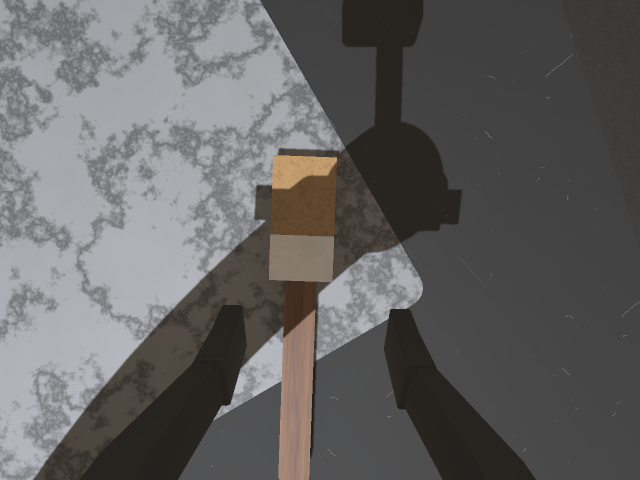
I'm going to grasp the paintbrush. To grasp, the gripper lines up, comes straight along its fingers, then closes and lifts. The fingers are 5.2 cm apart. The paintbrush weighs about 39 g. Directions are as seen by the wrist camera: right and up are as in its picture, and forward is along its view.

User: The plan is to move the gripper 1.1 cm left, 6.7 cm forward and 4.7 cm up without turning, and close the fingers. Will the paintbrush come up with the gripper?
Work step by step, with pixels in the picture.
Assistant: Open fingertips: (253, 213) and (343, 215)
Their height above the table: 0.9 cm
Way in: clear.
The fingers overlap it by 0.8 cm from their tips.
Width at the pads: 3.6 cm
Once gripped, the pads press on it head-on.
Weight: about 39 g
Center of mass: (300, 294)
The pads can hold that.
Answer: Yes.
